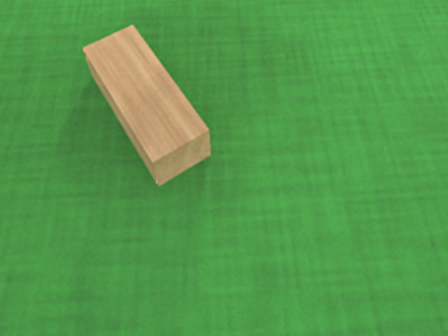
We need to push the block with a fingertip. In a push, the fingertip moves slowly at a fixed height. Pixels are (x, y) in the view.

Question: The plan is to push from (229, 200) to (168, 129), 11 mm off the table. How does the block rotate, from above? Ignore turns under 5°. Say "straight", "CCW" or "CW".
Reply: straight
